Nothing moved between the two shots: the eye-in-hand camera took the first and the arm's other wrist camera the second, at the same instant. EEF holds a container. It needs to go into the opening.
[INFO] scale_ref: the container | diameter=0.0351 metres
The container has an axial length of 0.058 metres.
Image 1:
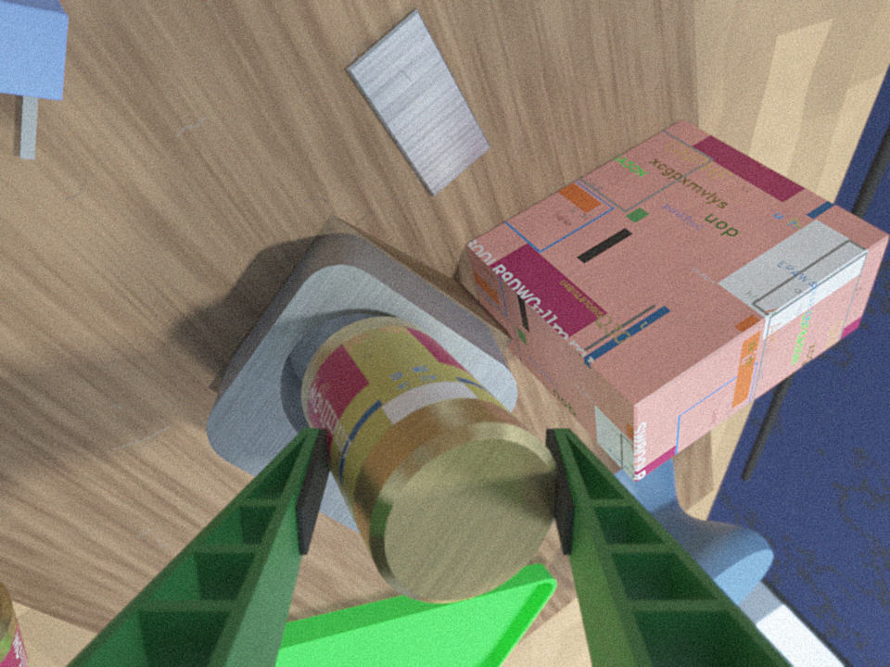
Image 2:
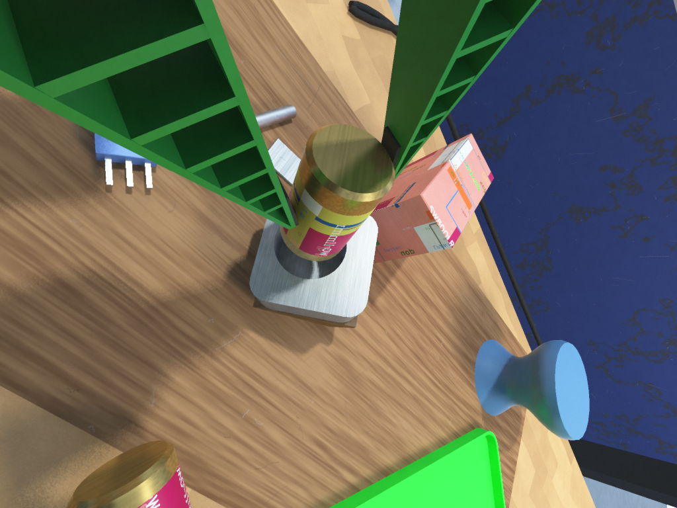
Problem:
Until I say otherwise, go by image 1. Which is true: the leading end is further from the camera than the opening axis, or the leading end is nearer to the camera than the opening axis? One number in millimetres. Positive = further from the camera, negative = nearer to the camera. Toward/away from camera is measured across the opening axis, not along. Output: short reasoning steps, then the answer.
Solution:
Image 1: leading end at (374, 384), opening at (361, 389)
Image 2: leading end at (313, 231), opening at (310, 243)
Let g be the gap along the axis, d the offset away from image 1's camera, and s the offset to the right in image 1
s ≈ 3.0 mm
In image 1 it looks -1.0 mm out along the axis: 0.43 g + 0.9 d - 0.02 s = -1.0
In image 2 it looks 6.3 mm out along the axis: 0.34 g - 0.82 d + 0.47 s = 6.3
Solving: g = 5.5 mm, d = -3.7 mm
Answer: -3.7
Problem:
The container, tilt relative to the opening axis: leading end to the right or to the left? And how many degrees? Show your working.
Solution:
Leading end at (374, 384)
50 mm back along its center line: (455, 497)
If it were straight, that would be at (383, 508)
The difference has a component of 73.1 px to the right
At about 5.74 px/mm, that's 73.1 / 5.74 = 12.7 mm
Its rear end leans asin(12.7 / 50) = 15° that way, so its leading end points to the left
Answer: 15° left
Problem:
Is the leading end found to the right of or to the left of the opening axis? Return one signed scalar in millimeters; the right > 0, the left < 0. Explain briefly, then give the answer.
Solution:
Leading end at (374, 384), opening at (361, 389)
Gap along the axis ≈ 5.6 mm
Pushed straight in, it lands at (373, 374)
Its miss has a component of 12.3 px to the right
Scale that way ≈ 4.14 px/mm
Offset = 12.3 / 4.14 = 3.0 mm
Answer: 3.0
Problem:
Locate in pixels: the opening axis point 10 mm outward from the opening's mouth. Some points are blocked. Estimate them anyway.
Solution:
(362, 408)
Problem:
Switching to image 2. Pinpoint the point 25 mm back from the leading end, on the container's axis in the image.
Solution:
(327, 206)
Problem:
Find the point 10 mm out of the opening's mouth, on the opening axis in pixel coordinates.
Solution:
(311, 237)
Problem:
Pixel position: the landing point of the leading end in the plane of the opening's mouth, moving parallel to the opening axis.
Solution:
(312, 235)
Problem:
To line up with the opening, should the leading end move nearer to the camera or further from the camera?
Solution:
nearer
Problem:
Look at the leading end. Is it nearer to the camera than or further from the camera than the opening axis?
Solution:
further
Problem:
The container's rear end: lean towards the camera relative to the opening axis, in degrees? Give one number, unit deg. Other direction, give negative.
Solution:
-7
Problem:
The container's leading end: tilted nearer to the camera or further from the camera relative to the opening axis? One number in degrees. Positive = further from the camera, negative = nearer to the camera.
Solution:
-7
